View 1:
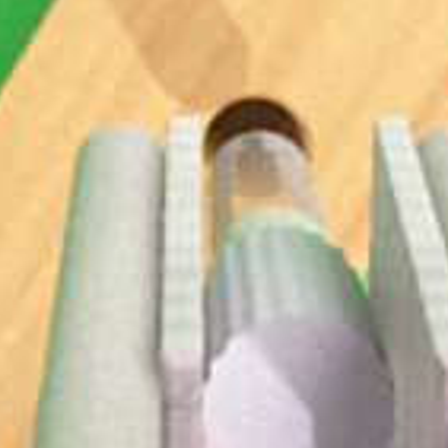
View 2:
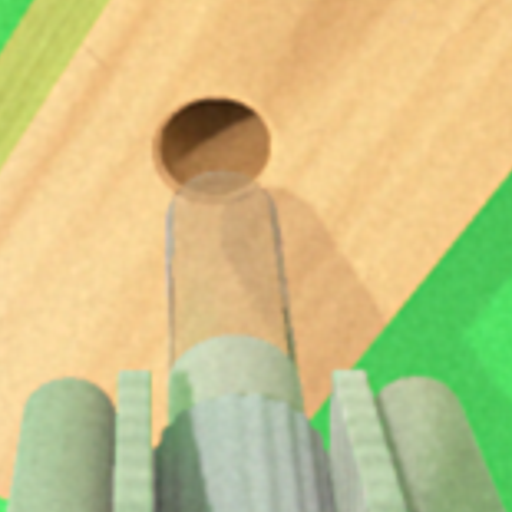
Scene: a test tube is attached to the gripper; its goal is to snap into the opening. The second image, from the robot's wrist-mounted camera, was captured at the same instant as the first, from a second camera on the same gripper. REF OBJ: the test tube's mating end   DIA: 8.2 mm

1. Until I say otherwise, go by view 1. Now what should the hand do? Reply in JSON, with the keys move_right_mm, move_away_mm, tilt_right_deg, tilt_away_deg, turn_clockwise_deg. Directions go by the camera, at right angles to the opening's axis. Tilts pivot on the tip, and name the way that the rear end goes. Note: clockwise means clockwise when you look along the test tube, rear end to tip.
{"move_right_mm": 0.0, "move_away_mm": 0.1, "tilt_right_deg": 0, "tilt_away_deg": 0, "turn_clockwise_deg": 0}

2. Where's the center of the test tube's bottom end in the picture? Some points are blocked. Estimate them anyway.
(258, 180)

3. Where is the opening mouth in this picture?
(254, 149)

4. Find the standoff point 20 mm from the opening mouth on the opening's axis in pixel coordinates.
(266, 222)

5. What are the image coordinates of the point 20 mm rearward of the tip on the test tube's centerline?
(273, 265)

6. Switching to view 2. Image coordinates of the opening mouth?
(215, 150)

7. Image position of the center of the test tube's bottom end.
(221, 214)

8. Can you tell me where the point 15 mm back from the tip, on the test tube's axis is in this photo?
(230, 336)

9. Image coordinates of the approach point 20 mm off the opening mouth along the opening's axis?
(226, 295)

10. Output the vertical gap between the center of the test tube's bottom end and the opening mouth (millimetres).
9

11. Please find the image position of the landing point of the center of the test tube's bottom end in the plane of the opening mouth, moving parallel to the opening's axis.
(216, 151)

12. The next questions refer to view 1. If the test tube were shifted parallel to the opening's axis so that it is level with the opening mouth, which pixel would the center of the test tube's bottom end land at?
(253, 148)
